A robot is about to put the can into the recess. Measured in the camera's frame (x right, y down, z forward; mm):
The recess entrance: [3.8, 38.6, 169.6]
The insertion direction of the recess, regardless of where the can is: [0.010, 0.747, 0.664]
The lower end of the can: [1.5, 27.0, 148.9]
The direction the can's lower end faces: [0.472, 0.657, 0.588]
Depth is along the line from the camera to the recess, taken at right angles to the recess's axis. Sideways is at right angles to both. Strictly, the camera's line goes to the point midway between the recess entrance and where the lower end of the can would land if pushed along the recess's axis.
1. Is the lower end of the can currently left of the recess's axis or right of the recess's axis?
left

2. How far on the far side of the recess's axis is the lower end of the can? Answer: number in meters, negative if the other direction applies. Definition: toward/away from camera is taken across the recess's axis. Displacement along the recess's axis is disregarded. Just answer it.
-0.0078

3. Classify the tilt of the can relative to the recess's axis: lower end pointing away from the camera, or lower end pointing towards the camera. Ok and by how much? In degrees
away, 1 deg

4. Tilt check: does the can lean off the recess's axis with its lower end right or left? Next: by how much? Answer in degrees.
right, 28 deg
